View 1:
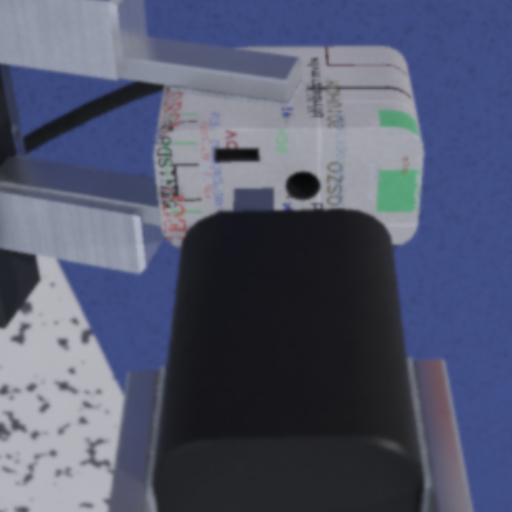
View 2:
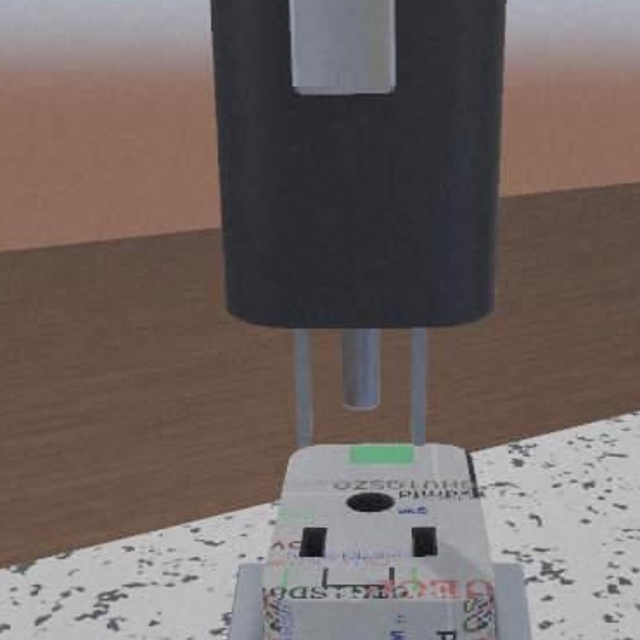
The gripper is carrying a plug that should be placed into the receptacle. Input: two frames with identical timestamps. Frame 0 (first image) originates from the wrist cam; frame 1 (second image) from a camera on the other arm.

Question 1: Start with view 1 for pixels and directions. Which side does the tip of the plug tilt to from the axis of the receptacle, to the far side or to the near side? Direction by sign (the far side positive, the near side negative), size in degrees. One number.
0
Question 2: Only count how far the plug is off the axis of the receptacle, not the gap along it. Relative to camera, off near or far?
Near
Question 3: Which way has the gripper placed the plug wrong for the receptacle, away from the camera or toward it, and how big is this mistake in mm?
Toward the camera, 0.9 mm.
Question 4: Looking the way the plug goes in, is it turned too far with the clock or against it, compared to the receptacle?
Against it
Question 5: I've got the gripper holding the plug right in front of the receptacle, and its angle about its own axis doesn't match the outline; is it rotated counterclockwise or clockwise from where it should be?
It's rotated 2° counterclockwise from where it should be.
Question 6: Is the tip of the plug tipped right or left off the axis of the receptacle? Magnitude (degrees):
Right, 1°
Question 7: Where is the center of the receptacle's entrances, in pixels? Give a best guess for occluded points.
[268, 186]
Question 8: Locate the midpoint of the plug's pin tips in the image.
[288, 222]
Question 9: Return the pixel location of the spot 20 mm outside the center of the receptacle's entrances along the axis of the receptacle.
[267, 259]
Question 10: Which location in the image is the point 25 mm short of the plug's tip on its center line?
[288, 326]
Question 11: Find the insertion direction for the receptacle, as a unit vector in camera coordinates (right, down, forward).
[-0.02, -0.64, 0.77]
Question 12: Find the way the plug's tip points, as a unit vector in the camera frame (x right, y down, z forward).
[-0.01, -0.64, 0.76]
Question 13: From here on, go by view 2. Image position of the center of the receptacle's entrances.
[369, 522]
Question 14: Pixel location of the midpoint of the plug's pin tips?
[361, 421]
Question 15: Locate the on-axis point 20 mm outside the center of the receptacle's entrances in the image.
[367, 361]
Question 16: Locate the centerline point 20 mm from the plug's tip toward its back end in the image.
[360, 253]
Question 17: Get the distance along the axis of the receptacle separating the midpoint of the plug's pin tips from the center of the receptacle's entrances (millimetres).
11.6 mm
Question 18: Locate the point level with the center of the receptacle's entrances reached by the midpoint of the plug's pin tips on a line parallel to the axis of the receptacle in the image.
[362, 511]
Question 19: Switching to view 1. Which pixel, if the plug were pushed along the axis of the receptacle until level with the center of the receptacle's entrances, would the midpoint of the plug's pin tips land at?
[287, 181]
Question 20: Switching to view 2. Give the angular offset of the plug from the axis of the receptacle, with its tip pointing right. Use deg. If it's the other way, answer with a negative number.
0
